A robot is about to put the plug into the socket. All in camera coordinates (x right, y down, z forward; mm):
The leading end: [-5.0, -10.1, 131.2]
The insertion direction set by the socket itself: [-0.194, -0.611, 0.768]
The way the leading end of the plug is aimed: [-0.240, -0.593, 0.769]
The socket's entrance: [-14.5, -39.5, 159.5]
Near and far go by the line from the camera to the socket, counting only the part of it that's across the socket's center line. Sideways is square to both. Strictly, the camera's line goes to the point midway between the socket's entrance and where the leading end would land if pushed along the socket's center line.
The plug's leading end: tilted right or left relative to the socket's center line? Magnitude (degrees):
3 deg left
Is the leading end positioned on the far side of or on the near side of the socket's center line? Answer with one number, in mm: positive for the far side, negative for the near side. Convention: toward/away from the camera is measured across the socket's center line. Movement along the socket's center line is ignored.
5.6
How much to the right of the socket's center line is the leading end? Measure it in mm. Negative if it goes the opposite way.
0.3
